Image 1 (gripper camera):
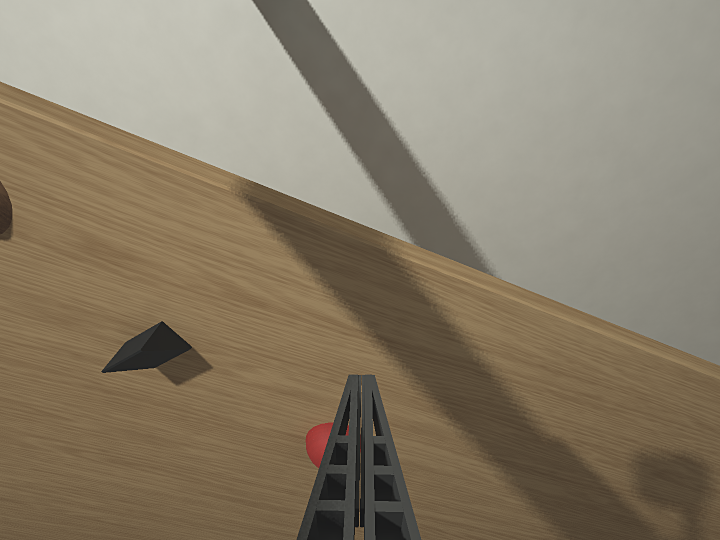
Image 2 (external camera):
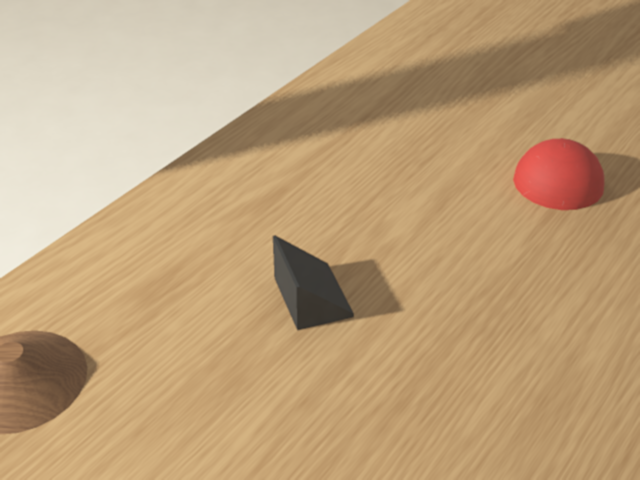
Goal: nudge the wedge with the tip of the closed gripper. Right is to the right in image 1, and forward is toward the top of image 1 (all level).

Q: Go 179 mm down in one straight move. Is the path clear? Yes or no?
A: No
